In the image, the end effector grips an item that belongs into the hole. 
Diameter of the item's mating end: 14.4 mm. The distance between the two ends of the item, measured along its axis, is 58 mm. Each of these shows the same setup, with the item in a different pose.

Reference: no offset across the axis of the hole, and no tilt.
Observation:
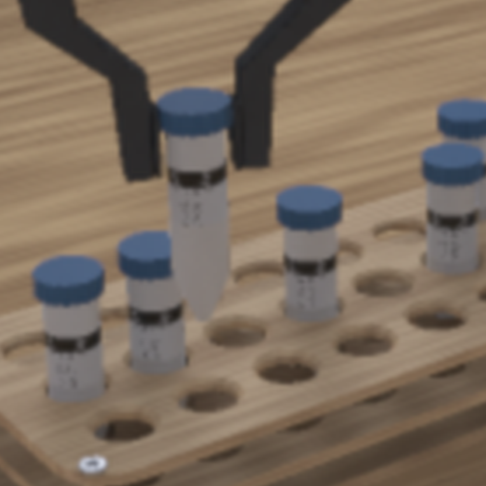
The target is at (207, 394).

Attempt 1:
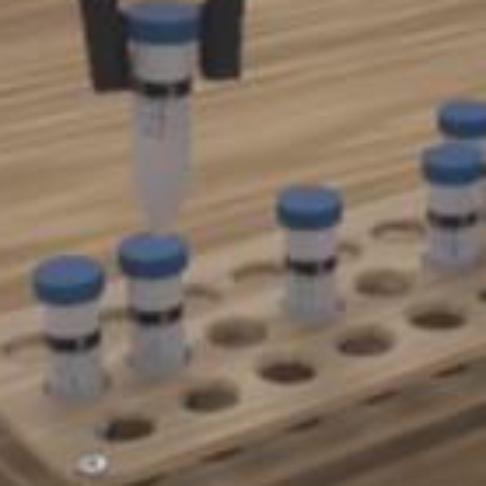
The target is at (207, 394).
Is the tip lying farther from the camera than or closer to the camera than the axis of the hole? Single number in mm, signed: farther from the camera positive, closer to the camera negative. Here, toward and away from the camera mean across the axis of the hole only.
4.7
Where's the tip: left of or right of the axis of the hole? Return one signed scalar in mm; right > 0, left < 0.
-9.7
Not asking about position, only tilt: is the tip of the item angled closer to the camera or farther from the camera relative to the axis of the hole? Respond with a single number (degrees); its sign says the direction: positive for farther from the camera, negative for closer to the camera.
0
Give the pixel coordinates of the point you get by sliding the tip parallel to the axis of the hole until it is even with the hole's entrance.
(168, 387)

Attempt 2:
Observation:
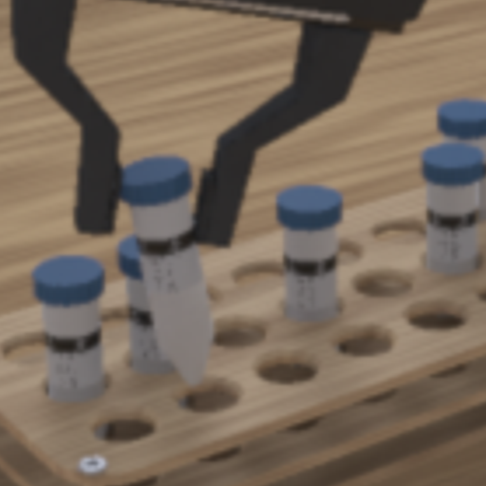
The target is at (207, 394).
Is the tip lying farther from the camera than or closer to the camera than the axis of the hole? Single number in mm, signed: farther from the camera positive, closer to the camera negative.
-2.8
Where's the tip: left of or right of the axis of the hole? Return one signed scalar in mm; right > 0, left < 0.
-2.9
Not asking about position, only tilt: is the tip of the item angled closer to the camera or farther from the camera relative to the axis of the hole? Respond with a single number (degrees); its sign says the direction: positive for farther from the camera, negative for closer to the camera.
-2
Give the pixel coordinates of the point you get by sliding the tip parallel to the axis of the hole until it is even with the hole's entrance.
(196, 400)

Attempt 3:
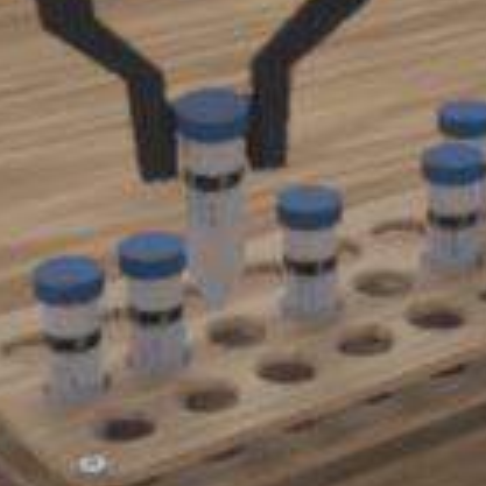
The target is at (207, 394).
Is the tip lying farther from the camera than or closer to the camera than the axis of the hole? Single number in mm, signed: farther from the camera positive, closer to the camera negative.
5.1
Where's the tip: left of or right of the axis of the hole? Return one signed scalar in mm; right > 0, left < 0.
3.3
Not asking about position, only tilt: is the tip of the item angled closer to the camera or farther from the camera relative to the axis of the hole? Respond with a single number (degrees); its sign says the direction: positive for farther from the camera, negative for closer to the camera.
7
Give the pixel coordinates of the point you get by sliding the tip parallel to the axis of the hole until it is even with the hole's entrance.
(220, 383)

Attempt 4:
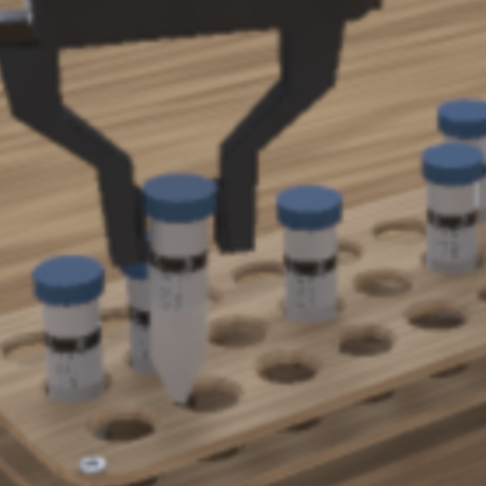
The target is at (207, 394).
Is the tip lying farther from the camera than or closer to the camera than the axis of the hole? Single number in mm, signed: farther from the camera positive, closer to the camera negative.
-2.3
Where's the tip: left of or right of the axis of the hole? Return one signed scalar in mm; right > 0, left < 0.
-7.2
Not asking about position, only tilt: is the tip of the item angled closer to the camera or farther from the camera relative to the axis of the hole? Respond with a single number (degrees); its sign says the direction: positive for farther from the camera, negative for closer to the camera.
0
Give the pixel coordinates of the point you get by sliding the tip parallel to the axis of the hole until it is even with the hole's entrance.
(179, 400)

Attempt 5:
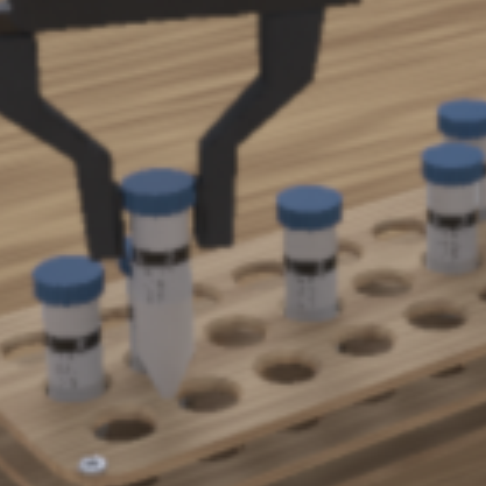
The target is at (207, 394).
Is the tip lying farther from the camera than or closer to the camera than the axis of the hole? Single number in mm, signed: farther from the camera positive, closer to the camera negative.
-1.6
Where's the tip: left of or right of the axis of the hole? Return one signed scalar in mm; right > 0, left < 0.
-9.8
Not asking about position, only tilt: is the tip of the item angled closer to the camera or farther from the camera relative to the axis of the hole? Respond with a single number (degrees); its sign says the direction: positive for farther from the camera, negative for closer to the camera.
-2
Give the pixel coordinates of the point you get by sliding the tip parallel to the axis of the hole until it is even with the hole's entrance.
(168, 399)

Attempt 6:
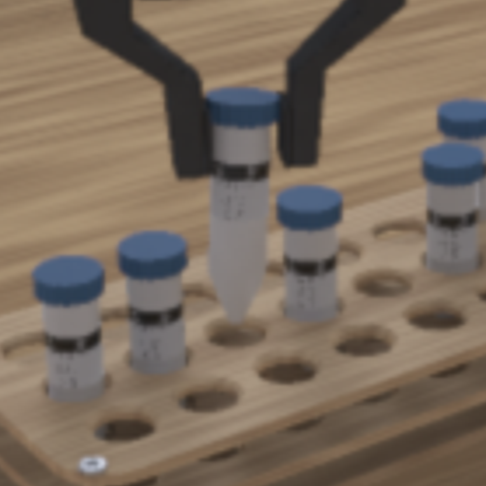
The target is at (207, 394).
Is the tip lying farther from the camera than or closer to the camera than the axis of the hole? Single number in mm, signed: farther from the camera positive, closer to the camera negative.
1.0
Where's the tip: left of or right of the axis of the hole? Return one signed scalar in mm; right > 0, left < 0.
7.9
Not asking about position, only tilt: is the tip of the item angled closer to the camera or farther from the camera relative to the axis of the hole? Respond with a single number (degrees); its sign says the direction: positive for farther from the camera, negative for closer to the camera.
-7
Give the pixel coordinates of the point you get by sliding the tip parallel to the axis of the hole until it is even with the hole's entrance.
(238, 390)
